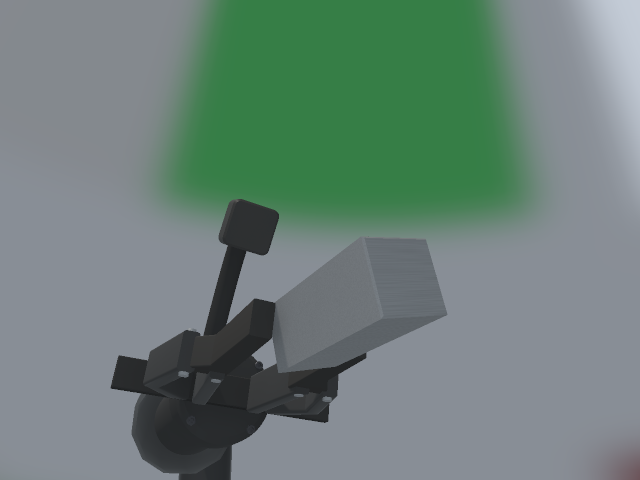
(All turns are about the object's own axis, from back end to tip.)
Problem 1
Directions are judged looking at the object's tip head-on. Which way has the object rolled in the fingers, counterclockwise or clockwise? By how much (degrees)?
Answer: Counterclockwise, 17°
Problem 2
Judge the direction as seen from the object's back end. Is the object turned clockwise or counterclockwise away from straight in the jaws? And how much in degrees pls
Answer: Clockwise, 17°
